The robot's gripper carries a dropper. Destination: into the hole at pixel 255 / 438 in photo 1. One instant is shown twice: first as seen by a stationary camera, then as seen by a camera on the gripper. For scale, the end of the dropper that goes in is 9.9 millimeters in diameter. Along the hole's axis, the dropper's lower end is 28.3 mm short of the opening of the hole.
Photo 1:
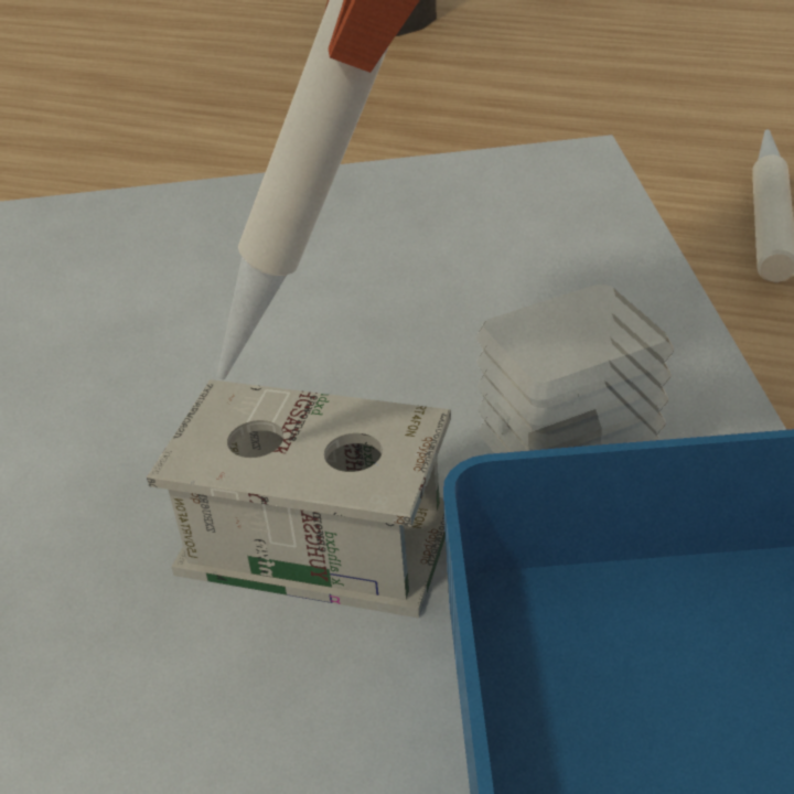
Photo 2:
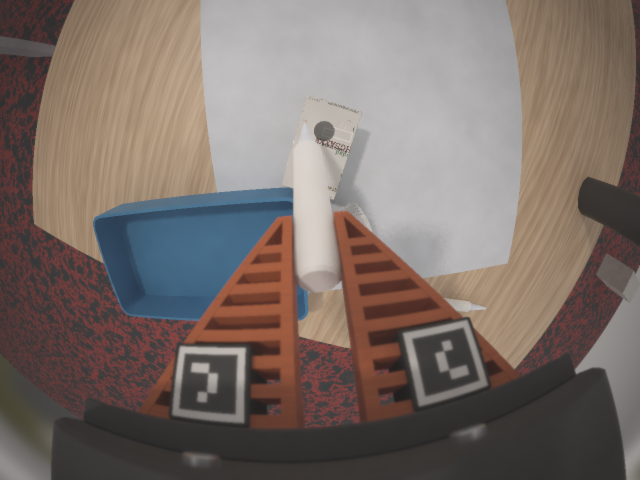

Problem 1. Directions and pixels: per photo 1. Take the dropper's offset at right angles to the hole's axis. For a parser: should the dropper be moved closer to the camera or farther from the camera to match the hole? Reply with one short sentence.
It should be moved farther from the camera.
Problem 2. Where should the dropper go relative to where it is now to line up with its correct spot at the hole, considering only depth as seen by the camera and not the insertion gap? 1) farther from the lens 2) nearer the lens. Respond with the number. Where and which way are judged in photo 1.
1
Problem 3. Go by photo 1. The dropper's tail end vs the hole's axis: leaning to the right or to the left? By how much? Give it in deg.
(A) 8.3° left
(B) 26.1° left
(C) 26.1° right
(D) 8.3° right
C
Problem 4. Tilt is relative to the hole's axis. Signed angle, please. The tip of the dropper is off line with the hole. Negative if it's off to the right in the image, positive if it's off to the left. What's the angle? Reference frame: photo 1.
26.1°
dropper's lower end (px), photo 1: (221, 376)
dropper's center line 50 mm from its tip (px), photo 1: (300, 175)
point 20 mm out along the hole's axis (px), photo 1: (242, 371)
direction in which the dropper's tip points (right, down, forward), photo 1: [-0.38, 0.75, 0.54]
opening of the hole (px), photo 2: (324, 131)
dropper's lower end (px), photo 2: (305, 125)
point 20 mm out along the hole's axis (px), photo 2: (326, 129)
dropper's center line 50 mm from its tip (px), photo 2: (309, 175)
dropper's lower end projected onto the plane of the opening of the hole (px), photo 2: (305, 127)
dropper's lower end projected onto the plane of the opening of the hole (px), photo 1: (241, 474)
